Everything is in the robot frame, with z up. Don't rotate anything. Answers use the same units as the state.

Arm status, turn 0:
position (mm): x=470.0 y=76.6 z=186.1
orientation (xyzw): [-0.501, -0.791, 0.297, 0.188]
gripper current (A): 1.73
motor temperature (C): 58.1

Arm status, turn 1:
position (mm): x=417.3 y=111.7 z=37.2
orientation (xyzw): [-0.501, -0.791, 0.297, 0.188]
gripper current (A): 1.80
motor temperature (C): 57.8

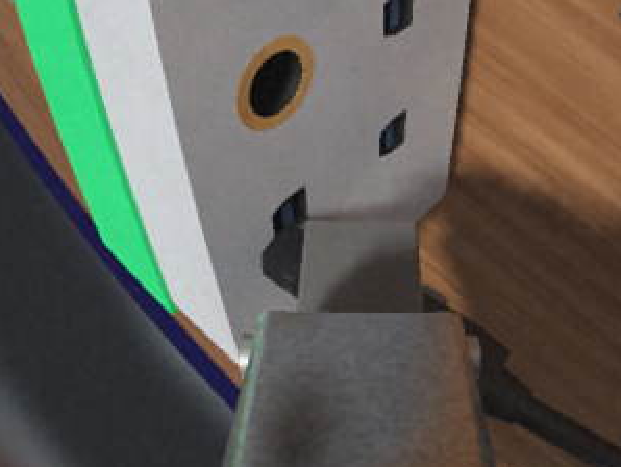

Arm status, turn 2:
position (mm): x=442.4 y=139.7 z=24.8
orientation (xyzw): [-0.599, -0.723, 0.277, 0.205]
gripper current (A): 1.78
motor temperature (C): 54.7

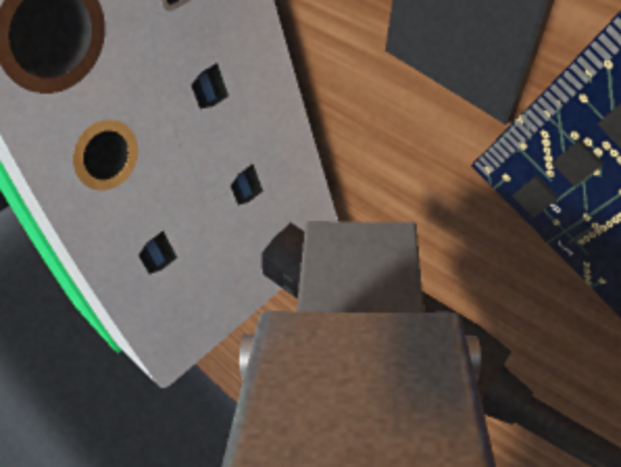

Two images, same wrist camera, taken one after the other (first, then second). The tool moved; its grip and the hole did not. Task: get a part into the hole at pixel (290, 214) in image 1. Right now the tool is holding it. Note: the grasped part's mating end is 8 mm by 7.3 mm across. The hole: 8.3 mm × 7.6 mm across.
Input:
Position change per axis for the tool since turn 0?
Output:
x=-27.6 y=63.1 z=-161.3

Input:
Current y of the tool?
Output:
139.7 mm
